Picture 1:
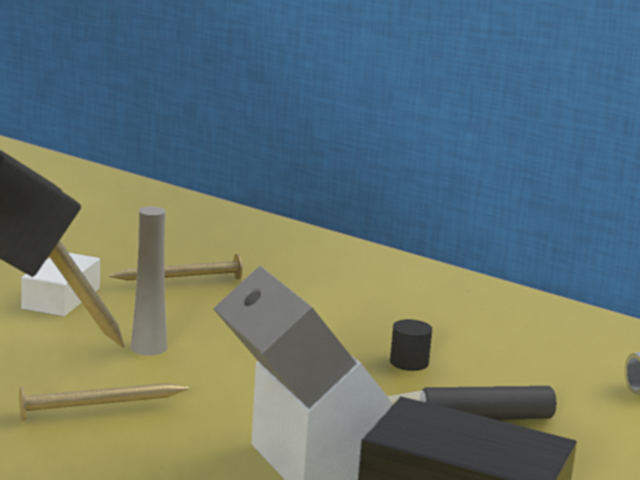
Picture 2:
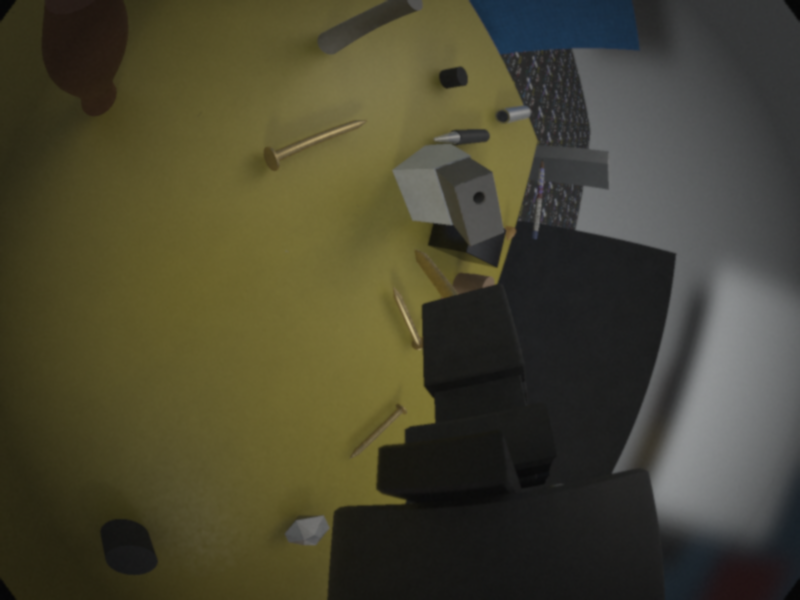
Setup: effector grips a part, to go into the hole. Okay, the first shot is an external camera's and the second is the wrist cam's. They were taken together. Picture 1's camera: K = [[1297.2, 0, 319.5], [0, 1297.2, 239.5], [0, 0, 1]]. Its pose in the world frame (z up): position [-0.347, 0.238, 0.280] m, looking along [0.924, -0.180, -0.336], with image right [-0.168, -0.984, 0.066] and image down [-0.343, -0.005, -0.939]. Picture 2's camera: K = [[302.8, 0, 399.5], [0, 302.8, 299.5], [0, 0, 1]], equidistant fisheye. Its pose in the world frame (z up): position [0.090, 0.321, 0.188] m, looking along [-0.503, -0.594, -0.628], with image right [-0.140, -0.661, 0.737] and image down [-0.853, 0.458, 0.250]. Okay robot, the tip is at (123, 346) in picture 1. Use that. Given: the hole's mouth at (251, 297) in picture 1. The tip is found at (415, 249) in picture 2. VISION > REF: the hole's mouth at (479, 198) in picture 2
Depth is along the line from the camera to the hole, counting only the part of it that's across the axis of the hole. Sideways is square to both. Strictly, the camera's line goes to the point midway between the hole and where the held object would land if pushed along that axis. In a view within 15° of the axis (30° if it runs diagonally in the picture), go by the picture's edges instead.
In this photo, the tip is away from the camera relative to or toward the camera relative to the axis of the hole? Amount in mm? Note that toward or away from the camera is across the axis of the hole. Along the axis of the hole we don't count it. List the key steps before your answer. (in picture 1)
Picture 1: tip at (123, 346), hole at (251, 297)
Picture 2: tip at (415, 249), hole at (479, 198)
Let g be the gap along the axis, d the offset away from picture 1's camera, and s the offset to the right in picture 1
s ≈ -42.2 mm
In picture 1 it looks 14.1 mm out along the axis: 0.83 g + 0.55 d + 0.03 s = 14.1
In picture 2 it looks -6.3 mm out along the axis: 0.56 g - 0.69 d + 0.46 s = -6.3
Solving: g = 20.2 mm, d = -2.6 mm
So: 2.6 mm toward

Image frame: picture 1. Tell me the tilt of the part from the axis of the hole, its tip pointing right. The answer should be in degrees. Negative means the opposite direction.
-7

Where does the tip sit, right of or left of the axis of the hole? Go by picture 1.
left

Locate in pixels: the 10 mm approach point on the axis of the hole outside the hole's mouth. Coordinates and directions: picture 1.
(235, 278)

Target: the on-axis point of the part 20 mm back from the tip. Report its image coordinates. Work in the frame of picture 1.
(92, 302)

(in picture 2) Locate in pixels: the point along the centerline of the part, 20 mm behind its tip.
(432, 272)

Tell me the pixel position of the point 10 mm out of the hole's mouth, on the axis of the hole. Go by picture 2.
(487, 205)

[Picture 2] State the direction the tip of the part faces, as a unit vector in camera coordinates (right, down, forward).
[-0.31, -0.58, 0.75]

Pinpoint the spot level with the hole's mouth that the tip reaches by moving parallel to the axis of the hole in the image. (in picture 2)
(405, 229)

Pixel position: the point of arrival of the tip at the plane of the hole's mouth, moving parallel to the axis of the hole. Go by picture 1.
(159, 384)
